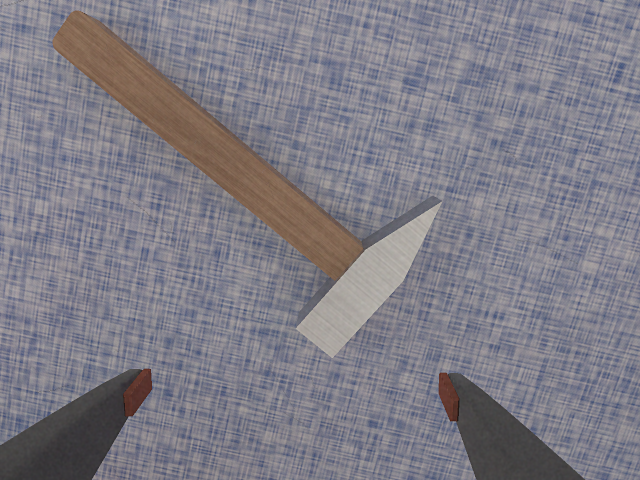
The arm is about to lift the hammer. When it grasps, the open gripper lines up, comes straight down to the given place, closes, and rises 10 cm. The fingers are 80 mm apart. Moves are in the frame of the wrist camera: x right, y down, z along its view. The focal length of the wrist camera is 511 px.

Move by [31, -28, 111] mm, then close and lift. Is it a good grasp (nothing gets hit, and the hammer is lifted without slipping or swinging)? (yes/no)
yes

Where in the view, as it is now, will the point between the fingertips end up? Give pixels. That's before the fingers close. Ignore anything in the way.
[367, 262]

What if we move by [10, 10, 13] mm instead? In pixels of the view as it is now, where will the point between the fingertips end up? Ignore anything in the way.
[330, 401]

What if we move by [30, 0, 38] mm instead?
[385, 351]

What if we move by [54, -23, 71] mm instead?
[432, 277]

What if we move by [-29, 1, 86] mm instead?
[239, 330]
